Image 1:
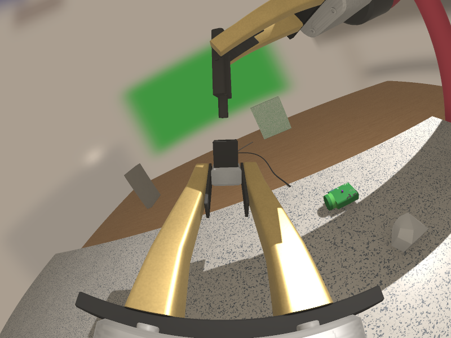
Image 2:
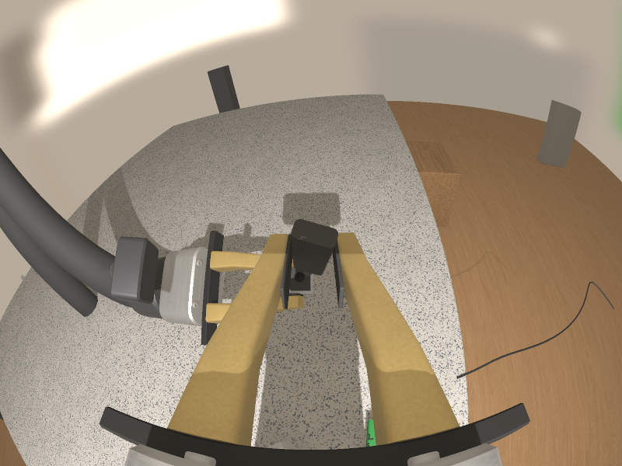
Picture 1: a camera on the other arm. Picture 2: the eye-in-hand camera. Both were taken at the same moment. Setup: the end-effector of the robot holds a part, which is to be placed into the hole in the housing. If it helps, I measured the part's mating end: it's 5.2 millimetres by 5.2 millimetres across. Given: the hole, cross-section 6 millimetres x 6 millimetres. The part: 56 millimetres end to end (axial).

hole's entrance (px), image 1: (225, 140)
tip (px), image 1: (223, 117)
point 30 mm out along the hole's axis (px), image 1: (223, 86)
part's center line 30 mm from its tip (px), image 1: (221, 69)
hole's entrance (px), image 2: (299, 277)
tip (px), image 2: (308, 271)
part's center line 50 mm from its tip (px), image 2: (313, 239)
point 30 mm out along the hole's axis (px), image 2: (295, 264)
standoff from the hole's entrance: 13 mm
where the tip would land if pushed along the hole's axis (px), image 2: (309, 275)
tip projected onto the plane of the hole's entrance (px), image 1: (224, 139)
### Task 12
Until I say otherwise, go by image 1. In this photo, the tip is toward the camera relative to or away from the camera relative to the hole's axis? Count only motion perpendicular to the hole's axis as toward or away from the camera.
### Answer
away
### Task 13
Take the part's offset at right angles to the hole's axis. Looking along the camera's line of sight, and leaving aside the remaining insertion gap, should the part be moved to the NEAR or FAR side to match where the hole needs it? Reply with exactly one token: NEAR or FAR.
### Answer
NEAR
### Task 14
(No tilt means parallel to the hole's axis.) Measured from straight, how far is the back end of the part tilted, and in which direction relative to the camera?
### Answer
4°, away from the camera
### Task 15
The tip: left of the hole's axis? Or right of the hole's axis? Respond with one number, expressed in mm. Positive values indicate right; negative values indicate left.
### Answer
-1
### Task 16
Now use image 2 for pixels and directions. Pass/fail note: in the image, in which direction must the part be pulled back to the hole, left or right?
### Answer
Left
